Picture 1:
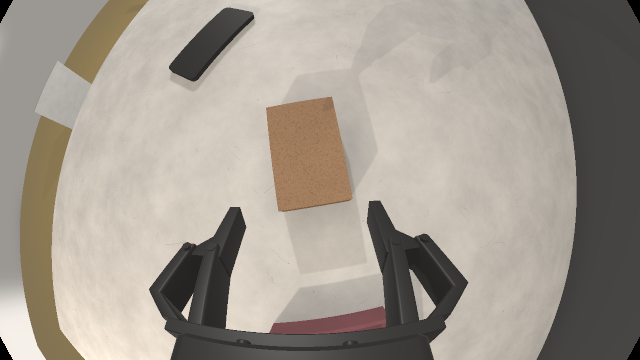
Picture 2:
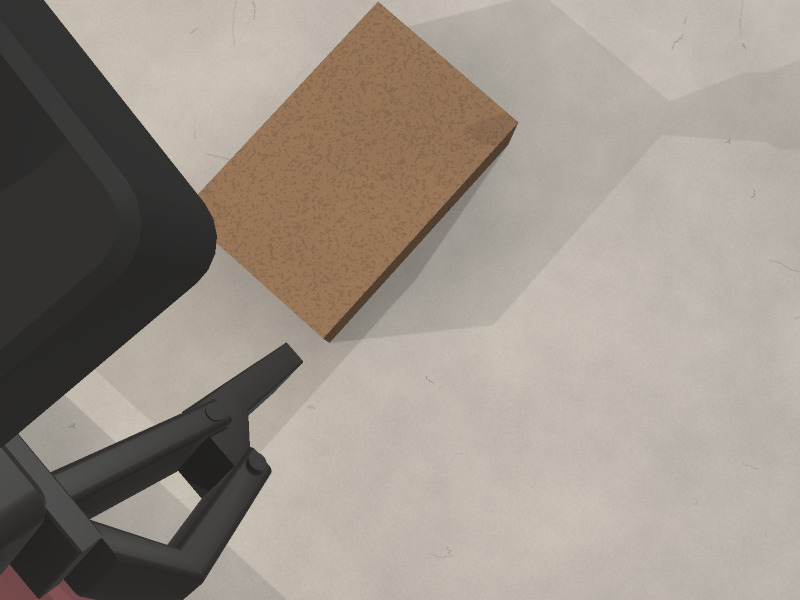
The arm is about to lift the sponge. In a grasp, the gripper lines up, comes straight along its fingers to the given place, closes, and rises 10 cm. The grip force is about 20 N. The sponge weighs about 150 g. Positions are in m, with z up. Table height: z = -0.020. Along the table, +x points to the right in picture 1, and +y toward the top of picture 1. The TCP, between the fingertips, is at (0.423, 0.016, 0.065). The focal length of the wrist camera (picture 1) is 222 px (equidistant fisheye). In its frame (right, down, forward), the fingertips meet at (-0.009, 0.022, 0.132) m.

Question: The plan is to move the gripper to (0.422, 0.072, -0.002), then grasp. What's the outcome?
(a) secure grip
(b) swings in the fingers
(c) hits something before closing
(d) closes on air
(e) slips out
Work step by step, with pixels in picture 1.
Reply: Open fingertips: (268, 157) and (349, 153)
Their height above the table: 0.018 m
Way in: clear.
The fingers overlap it by 0.020 m from their tips.
Width at the pads: 0.067 m
Once gripped, the pads press on it about 5° from head-on.
Weight: about 150 g
Center of mass: (307, 153)
The pads can hold that.
Answer: a
